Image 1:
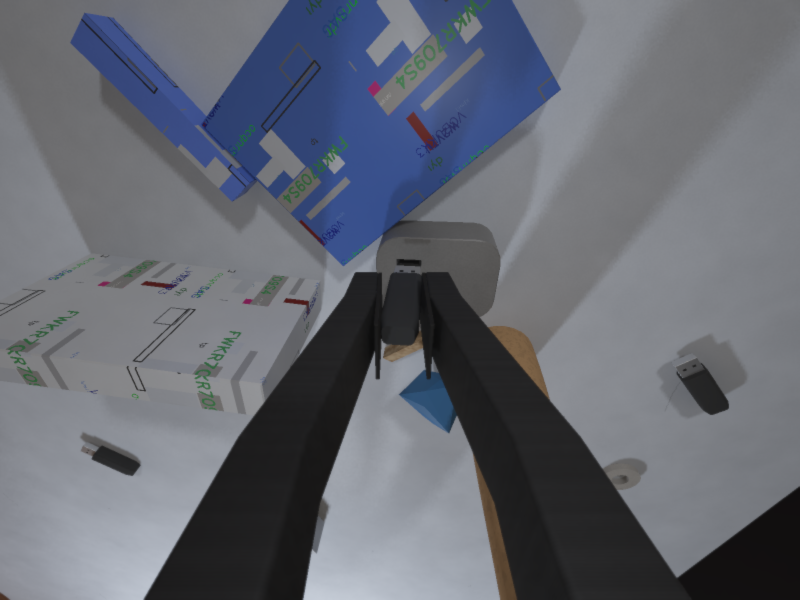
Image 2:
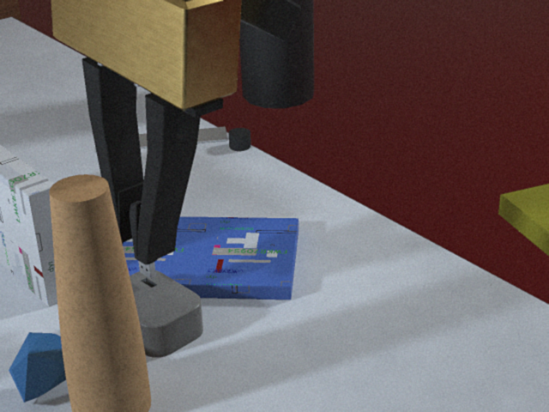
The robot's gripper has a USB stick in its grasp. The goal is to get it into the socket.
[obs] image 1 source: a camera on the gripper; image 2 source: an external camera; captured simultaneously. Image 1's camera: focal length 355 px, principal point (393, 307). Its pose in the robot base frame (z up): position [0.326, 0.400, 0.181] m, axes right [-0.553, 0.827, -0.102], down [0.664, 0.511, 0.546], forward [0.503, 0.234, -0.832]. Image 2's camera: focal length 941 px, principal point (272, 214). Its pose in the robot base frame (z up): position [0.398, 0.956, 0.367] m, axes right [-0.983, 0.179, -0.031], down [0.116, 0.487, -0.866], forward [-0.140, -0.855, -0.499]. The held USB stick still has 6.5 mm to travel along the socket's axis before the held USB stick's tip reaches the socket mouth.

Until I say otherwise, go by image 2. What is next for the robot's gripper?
It's lined up and straight, so push it straight in.
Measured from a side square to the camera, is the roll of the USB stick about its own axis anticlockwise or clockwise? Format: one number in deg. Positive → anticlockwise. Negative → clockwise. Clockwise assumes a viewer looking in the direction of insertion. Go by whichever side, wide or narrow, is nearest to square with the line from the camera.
34
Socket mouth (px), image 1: (408, 263)
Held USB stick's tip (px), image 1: (407, 269)
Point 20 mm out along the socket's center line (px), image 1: (405, 283)
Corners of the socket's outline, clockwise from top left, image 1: (396, 258), (421, 260), (421, 268), (396, 267)
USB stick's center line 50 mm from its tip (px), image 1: (398, 333)
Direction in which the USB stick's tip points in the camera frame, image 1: [0.10, -0.55, 0.83]
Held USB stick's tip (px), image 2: (148, 274)
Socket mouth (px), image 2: (148, 282)
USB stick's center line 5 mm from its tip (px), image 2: (147, 268)
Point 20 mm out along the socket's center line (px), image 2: (145, 256)
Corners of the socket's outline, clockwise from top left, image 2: (140, 280), (146, 277), (157, 284), (151, 287)
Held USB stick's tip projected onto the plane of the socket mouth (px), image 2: (148, 282)
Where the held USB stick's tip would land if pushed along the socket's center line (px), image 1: (408, 263)
